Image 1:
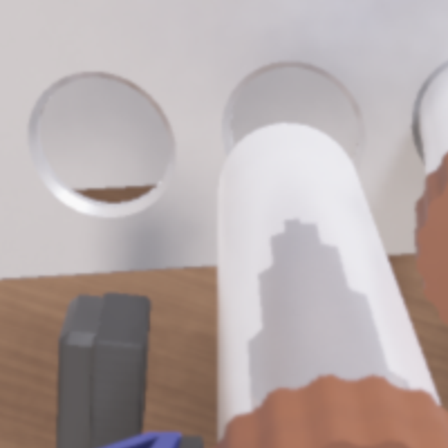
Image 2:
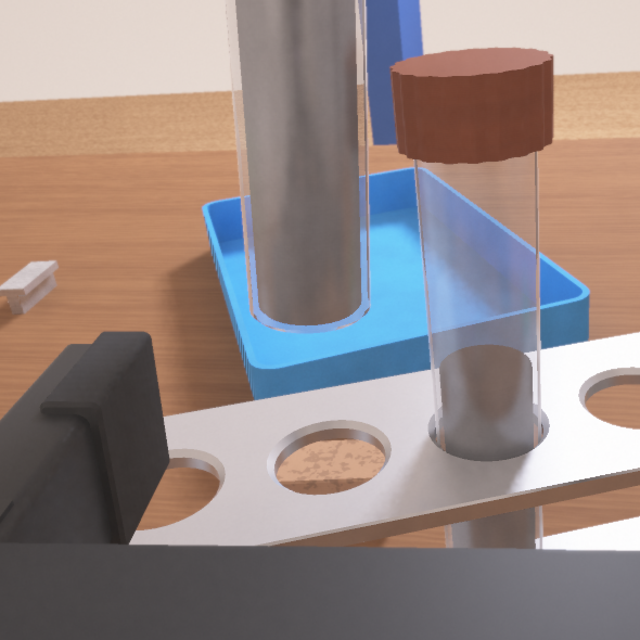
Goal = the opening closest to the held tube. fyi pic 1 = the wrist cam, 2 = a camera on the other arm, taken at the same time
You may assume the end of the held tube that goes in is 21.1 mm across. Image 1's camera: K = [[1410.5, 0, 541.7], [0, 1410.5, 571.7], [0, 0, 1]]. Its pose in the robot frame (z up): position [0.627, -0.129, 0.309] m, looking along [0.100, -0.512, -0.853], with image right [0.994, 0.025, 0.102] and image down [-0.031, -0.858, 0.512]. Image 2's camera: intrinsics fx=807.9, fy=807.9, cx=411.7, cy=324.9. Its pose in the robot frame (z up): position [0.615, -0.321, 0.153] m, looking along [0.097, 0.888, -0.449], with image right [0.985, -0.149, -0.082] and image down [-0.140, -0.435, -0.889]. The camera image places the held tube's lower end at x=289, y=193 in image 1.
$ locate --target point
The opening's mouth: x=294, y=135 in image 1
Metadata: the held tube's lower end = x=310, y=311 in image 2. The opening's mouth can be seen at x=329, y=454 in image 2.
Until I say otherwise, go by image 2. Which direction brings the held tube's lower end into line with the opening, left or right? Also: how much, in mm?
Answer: 0.7 mm left

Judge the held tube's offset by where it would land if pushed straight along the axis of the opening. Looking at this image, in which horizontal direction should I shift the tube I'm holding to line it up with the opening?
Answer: To the left.

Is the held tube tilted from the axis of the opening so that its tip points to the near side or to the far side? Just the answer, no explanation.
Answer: Near side

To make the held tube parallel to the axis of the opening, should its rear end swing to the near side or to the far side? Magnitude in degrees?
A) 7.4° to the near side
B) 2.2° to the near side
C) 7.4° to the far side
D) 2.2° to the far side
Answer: B

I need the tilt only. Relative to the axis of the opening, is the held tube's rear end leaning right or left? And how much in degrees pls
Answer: 5.5° right

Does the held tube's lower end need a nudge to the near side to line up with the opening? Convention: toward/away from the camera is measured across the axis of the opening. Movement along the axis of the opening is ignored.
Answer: No
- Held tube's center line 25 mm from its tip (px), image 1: x=297, y=237
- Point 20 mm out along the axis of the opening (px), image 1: x=288, y=166
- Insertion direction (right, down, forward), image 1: [-0.10, -0.51, 0.85]
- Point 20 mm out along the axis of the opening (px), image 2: x=315, y=366
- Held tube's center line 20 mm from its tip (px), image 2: x=305, y=200
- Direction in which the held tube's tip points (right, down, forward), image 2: [-0.01, 0.92, 0.40]
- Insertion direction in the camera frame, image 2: [0.08, 0.89, 0.45]
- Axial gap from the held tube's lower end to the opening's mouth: 31.5 mm
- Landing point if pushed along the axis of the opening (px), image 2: x=333, y=457
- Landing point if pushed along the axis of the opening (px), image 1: x=299, y=141

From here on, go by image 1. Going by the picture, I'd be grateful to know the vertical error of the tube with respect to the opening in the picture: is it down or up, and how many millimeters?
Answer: Down, 1.0 mm

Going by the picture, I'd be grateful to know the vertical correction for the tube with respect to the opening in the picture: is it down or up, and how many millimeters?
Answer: Up, 1.0 mm

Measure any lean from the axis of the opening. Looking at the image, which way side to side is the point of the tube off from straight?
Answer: Left

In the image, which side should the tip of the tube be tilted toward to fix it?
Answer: Right
